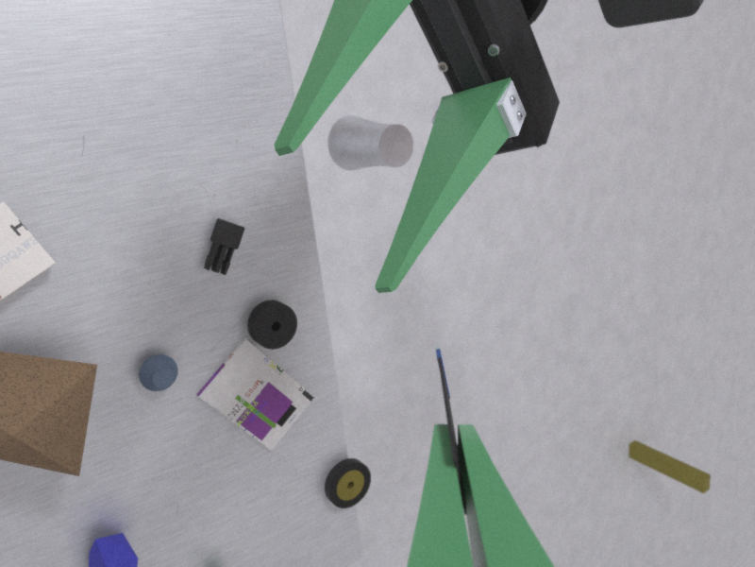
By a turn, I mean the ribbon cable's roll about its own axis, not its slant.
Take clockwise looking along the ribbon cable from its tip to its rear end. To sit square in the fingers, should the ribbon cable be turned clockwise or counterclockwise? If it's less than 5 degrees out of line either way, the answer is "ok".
counterclockwise

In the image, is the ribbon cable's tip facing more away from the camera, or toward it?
away
